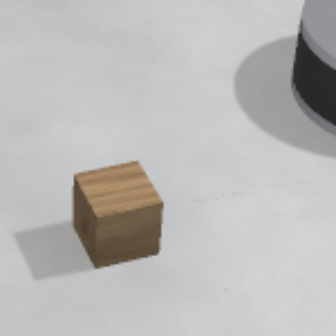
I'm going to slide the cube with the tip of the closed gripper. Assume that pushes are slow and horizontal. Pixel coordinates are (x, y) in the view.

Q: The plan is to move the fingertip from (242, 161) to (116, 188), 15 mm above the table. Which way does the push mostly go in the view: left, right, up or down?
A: left

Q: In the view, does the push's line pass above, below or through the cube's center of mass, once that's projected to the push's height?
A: Above it

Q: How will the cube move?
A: It slides, and turns counterclockwise by about 40° (seen from above).
